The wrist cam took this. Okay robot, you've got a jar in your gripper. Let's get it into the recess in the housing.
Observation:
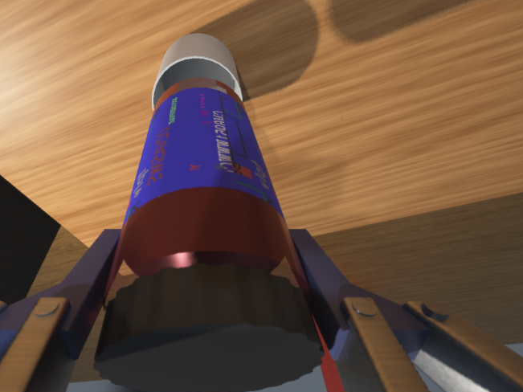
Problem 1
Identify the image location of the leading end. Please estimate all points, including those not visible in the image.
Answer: [200, 127]

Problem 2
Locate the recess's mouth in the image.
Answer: [197, 107]

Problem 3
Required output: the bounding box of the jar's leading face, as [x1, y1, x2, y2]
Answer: [155, 80, 243, 164]

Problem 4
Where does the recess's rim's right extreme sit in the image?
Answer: [240, 109]

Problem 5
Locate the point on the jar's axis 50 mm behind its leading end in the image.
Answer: [202, 178]

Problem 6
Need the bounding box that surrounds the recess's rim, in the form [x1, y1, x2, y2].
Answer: [153, 58, 240, 145]

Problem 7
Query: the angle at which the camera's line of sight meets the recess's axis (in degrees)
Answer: 25°

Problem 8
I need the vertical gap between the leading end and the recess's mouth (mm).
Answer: 46 mm

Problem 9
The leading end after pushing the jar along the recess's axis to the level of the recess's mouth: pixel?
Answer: [200, 94]

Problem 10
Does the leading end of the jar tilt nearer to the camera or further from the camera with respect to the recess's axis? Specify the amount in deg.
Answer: Further, 3°

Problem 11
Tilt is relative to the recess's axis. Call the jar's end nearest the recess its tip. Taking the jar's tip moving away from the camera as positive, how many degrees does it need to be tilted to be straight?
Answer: -3°

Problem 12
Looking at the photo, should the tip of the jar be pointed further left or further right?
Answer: It should be pointed further right.

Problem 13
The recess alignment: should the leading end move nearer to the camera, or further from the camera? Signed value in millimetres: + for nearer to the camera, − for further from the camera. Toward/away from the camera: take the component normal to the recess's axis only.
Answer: -9

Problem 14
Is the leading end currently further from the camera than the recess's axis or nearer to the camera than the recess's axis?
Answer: Nearer
